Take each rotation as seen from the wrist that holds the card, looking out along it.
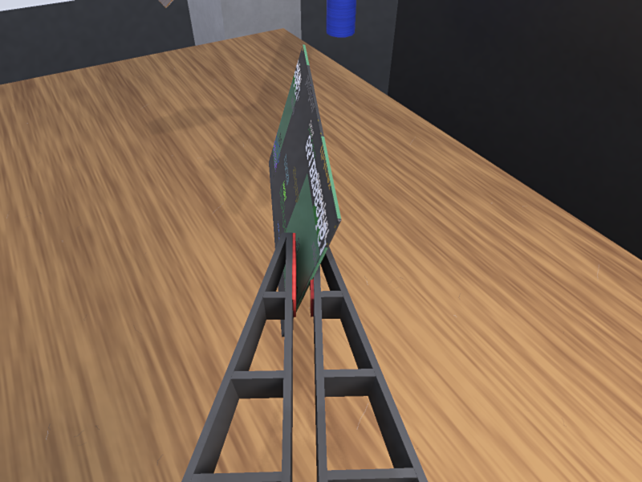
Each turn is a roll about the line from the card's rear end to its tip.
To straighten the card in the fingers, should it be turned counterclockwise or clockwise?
Counterclockwise
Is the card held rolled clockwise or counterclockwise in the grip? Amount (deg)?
Clockwise, 16°
